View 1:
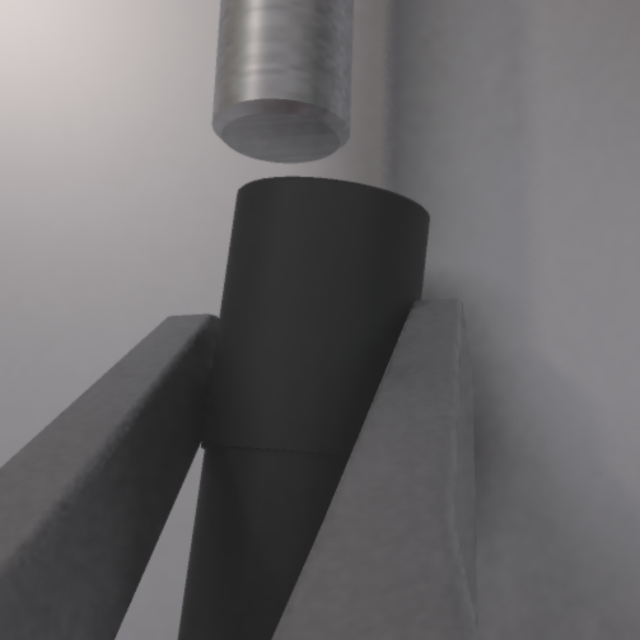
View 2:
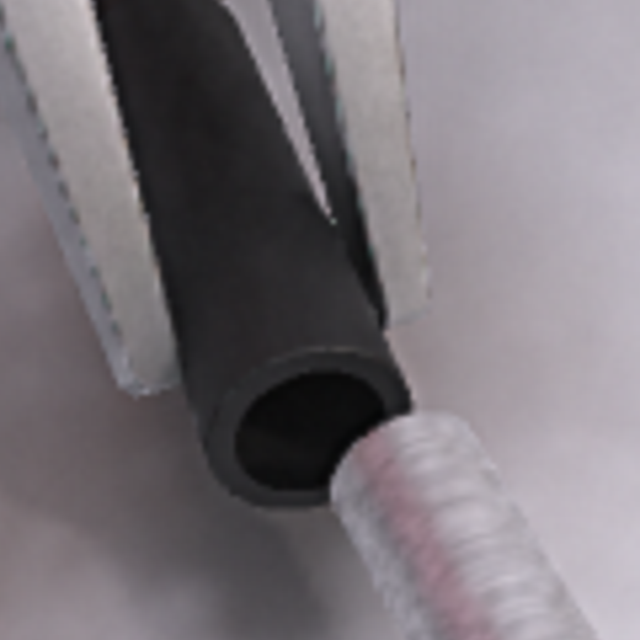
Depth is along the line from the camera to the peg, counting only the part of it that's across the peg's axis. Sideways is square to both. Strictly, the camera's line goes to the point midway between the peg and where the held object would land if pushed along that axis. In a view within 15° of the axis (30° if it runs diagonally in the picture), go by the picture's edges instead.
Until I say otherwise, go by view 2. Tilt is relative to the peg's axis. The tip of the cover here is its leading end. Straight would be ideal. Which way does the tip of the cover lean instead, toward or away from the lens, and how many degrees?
Toward the lens, 8°
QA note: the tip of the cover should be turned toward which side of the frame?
Right
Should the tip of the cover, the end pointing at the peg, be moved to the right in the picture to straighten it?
Yes
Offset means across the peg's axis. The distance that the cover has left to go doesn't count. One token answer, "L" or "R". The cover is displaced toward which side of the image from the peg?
L
